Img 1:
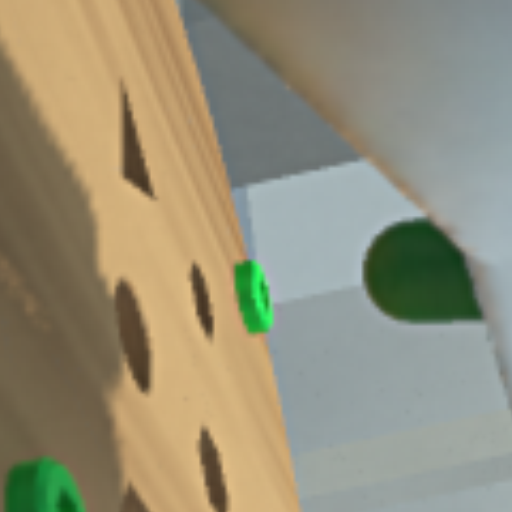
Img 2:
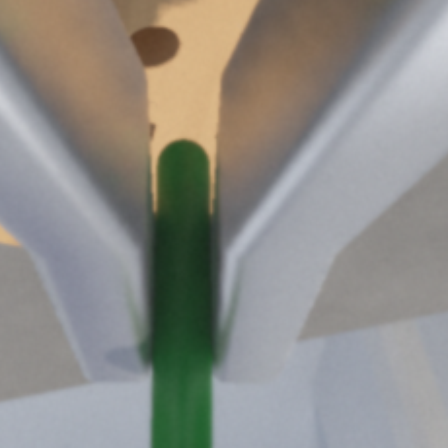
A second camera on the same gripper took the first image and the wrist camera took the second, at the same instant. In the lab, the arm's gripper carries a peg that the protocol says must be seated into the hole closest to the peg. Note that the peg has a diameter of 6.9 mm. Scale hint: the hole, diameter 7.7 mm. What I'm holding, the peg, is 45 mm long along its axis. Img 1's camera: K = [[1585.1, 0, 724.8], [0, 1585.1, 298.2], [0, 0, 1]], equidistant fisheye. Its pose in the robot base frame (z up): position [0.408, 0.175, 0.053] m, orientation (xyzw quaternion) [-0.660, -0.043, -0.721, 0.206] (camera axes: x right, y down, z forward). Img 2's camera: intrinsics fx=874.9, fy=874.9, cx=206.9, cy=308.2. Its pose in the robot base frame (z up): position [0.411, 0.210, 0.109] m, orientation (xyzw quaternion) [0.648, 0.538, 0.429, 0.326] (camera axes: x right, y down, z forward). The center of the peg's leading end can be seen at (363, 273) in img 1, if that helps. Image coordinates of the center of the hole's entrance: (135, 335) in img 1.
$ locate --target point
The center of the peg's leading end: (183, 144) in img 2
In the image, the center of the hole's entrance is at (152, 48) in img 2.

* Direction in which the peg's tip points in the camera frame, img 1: [-1.00, 0.03, -0.04]
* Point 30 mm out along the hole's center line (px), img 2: (197, 238)
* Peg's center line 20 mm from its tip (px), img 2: (182, 284)
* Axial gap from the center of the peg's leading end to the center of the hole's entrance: 16 mm
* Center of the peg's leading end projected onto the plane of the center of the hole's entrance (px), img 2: (160, 50)
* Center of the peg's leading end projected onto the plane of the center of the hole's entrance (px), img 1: (137, 323)
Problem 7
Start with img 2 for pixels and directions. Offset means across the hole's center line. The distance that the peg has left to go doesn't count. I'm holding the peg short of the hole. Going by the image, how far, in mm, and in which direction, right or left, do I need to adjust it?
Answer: 1 mm, left
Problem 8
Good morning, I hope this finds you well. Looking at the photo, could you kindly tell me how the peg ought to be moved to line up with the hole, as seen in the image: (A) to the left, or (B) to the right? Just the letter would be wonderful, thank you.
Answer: A
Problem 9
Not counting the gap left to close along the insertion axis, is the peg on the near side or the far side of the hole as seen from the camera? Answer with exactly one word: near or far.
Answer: far
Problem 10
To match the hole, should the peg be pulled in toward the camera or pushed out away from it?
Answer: Pulled in
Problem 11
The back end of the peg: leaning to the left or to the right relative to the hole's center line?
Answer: Left
